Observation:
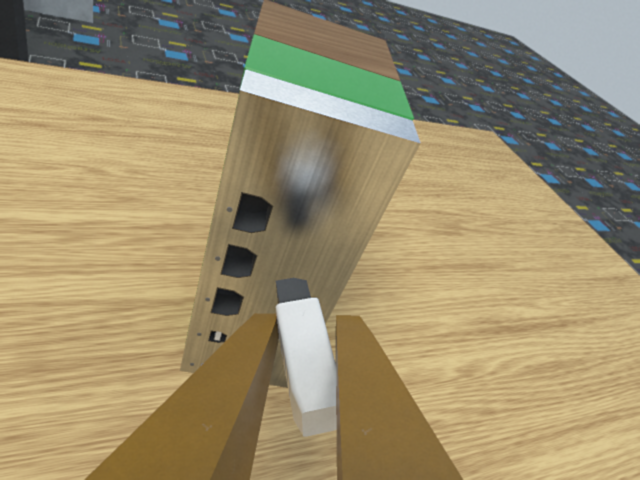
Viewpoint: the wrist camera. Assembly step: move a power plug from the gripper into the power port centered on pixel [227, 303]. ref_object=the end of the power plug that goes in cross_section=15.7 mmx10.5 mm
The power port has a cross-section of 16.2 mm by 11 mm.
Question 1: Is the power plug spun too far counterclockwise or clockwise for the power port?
Counterclockwise
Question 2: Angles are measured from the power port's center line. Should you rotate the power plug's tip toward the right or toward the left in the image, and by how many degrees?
Toward the right, 12°
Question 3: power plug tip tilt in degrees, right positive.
-12
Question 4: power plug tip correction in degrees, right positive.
12
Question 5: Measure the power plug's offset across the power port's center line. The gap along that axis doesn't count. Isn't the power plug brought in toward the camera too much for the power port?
Yes
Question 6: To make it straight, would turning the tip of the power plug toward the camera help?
No
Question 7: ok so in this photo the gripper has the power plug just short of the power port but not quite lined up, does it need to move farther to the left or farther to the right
farther to the left
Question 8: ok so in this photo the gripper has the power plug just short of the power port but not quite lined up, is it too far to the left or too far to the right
too far to the right
